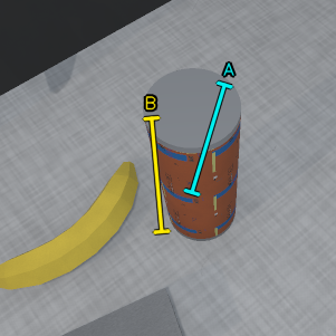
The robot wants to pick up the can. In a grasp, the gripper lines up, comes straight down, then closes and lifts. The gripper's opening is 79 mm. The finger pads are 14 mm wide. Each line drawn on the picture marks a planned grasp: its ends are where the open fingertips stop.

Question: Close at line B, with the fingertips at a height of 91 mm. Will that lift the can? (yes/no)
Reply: no
